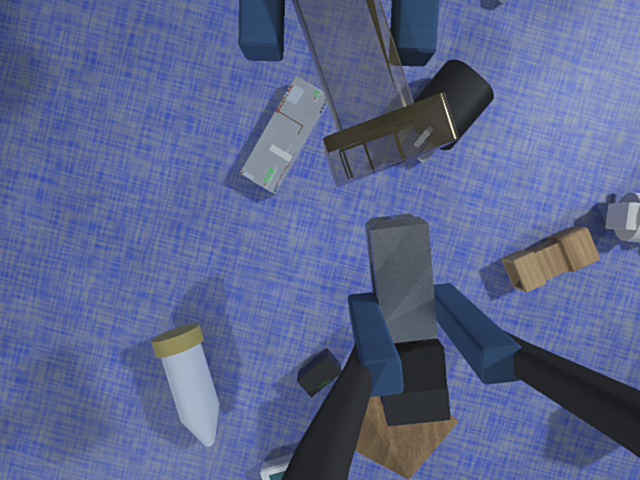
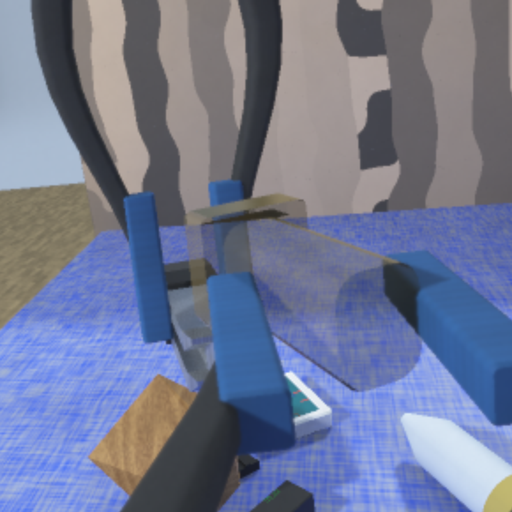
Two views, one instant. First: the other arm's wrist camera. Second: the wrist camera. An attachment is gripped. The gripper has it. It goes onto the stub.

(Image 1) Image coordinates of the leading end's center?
[389, 166]
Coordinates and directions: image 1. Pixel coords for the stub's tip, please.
[393, 217]
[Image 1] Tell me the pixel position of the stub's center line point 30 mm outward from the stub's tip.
[384, 118]
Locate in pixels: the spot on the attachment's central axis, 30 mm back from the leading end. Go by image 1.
[344, 36]
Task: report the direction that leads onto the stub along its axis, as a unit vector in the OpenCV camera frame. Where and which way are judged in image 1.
[0.13, 0.98, 0.15]
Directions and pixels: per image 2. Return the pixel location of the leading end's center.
[240, 255]
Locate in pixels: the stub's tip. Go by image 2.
[219, 358]
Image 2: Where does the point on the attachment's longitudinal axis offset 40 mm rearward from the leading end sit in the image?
[348, 310]
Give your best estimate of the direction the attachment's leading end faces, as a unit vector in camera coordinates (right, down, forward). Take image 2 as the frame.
[-0.36, -0.14, 0.92]
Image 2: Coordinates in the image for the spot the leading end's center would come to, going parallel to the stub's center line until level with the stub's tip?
[225, 241]
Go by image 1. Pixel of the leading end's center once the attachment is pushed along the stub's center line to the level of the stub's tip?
[395, 232]
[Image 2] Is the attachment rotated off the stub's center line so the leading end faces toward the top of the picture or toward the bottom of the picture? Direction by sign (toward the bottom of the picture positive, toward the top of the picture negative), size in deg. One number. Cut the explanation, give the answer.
-1
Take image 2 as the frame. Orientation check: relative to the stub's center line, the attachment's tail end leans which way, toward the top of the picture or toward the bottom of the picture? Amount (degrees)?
Down, 1°
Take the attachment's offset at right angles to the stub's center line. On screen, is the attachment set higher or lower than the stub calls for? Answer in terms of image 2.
higher
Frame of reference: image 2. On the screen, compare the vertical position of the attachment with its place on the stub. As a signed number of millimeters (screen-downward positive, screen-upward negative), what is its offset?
-30.4 mm
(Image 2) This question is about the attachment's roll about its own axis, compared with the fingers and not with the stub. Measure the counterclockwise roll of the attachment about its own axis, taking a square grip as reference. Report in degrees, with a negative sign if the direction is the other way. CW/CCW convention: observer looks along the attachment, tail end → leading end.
-1
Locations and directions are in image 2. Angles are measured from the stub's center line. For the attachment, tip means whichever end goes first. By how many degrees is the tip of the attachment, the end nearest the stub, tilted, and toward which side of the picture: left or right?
13° to the left
